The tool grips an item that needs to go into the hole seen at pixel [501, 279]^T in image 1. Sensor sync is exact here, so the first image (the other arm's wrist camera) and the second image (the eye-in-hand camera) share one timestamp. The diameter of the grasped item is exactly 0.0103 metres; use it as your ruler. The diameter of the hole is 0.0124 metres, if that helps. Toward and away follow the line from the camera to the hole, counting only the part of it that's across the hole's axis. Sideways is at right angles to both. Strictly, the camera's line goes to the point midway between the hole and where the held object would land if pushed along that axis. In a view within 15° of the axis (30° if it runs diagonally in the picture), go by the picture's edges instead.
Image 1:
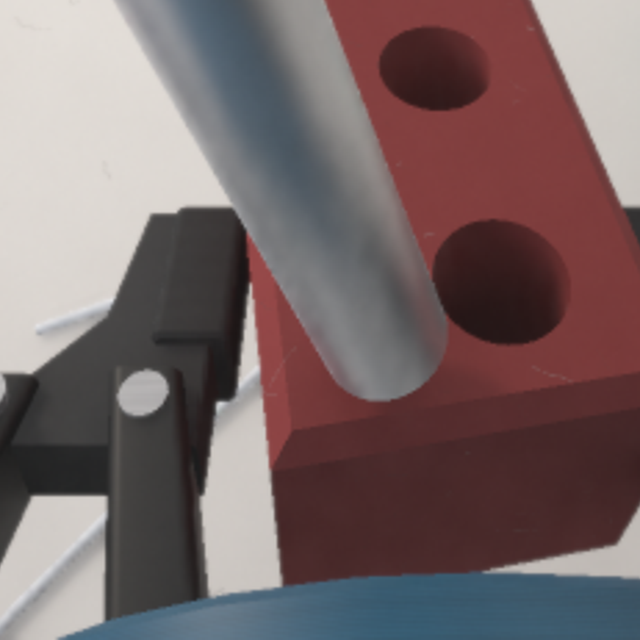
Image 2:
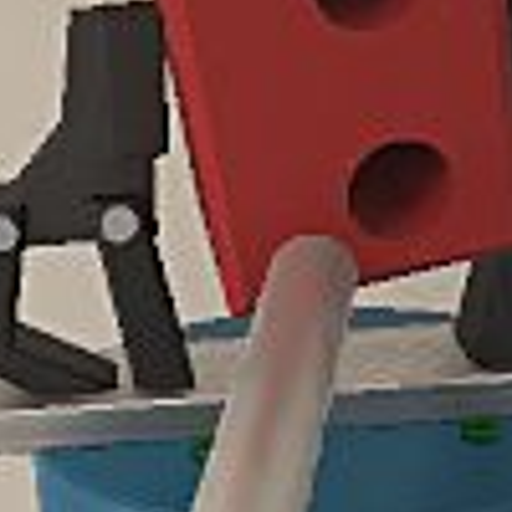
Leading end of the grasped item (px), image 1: (385, 336)
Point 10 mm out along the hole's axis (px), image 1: (516, 215)
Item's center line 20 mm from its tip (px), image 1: (315, 191)
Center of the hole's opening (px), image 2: (400, 190)
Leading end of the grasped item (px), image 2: (313, 275)
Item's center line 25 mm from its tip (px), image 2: (286, 373)
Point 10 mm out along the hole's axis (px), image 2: (418, 225)
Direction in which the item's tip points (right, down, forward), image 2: [0.28, -0.55, 0.79]
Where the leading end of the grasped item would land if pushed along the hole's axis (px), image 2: (307, 260)
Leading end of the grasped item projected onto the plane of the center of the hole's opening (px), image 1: (382, 361)

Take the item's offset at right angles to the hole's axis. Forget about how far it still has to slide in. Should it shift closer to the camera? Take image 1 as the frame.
No

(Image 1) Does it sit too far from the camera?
No.

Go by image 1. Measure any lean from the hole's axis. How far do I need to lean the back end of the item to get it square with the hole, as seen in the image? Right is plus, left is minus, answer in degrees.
16°

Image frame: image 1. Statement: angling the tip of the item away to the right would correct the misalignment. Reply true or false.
false
